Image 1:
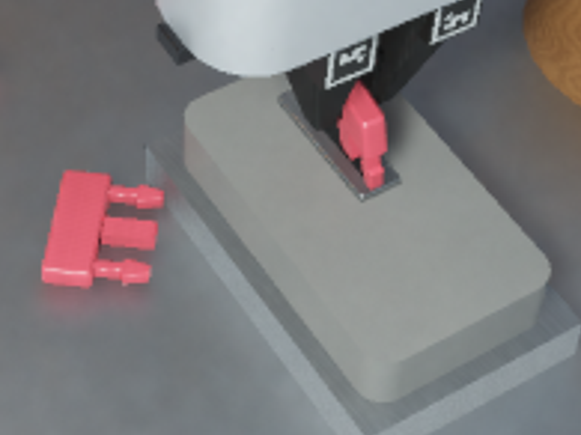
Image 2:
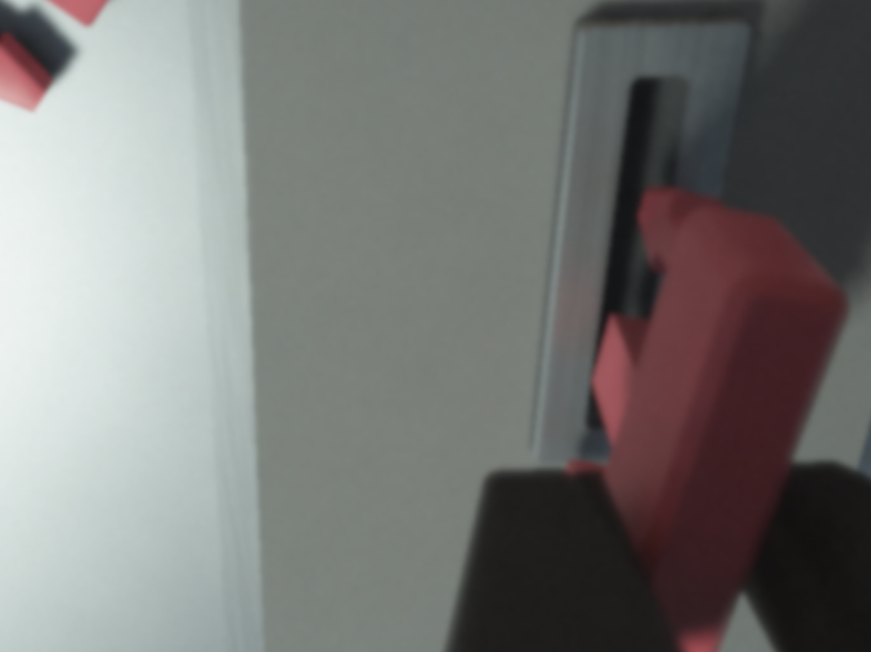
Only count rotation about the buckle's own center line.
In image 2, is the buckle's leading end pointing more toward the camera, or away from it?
away

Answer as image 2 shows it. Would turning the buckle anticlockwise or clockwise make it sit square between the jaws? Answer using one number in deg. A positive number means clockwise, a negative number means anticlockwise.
-10
